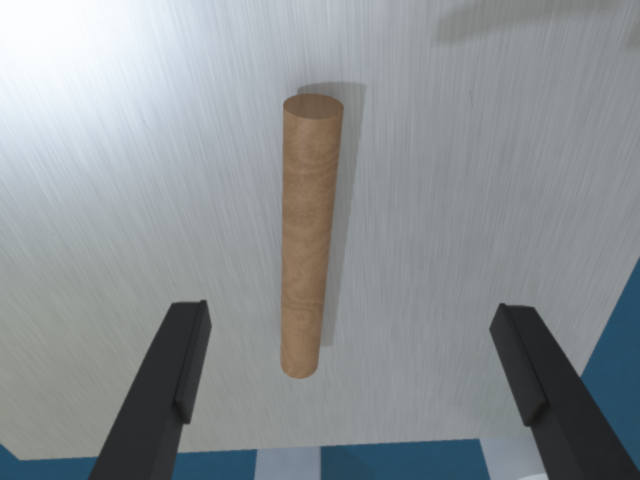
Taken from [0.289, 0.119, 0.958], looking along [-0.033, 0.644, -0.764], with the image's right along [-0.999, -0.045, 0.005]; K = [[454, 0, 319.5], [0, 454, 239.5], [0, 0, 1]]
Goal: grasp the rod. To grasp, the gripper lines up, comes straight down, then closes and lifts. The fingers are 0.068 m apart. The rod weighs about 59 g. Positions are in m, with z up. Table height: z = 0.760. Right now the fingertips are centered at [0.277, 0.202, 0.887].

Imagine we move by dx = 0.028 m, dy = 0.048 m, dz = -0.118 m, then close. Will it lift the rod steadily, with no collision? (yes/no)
yes

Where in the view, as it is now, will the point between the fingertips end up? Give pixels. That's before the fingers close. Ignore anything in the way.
[275, 195]

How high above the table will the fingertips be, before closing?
0.008 m
